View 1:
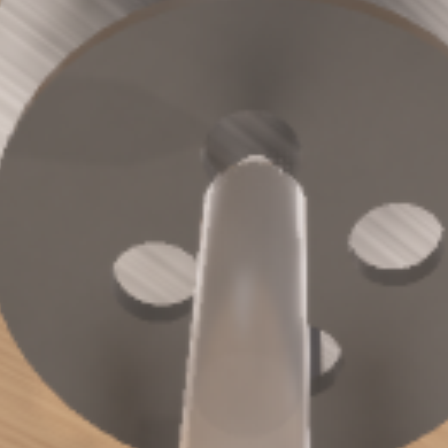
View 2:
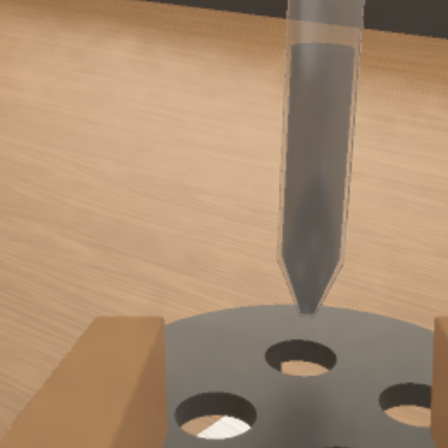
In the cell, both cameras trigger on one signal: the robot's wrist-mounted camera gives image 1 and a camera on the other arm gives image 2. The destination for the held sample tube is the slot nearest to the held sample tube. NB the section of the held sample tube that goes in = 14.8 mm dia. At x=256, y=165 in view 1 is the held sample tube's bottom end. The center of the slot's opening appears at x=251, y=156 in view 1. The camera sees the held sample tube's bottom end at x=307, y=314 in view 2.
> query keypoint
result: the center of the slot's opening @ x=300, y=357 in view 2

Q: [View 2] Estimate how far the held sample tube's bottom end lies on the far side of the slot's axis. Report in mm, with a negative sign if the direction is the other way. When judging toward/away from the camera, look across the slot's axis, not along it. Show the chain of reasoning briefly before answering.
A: View 2: tip at x=307, y=314, slot at x=300, y=357
View 1: tip at x=256, y=165, slot at x=251, y=156
Let g be the gap along the axis, d the offset away from view 2's camera, and s the offset to the right in view 2
s ≈ 0.9 mm
In view 2 it looks 9.3 mm out along the axis: 0.87 g + 0.49 d = 9.3
In view 1 it looks 1.3 mm out along the axis: 0.46 g - 0.89 d - 0.03 s = 1.3
Solving: g = 8.9 mm, d = 3.1 mm
So: +3.1
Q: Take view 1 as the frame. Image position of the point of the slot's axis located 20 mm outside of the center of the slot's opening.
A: x=248, y=219
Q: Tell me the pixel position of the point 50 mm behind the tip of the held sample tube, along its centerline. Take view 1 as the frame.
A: x=248, y=353
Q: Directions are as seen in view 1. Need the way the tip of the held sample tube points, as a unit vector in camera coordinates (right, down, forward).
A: [0.02, -0.60, 0.80]
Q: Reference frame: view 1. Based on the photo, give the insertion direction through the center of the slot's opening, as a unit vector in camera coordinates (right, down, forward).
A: [0.02, -0.60, 0.80]
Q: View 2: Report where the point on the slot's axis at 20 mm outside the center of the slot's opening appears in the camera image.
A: x=305, y=274
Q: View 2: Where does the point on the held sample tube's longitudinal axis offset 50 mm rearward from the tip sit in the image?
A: x=320, y=91
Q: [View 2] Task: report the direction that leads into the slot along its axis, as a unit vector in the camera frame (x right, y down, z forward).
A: [-0.04, 0.94, 0.33]
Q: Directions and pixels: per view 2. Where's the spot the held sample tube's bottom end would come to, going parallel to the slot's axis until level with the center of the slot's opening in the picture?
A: x=305, y=350
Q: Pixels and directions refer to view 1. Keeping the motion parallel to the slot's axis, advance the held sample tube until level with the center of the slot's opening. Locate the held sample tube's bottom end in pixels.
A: x=257, y=139
